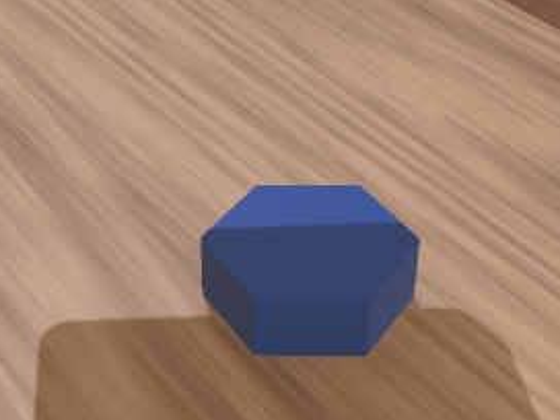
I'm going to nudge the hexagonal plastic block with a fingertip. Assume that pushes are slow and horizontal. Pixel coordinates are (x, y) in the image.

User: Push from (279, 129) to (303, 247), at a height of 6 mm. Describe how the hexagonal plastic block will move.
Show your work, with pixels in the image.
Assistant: In the image, it goes mostly down.
The center of mass is at (309, 267).
The push's line passes through the center of mass.
Pushing down, through the center of mass, slides it with almost no turn.
Answer: It slides along with almost no turn.
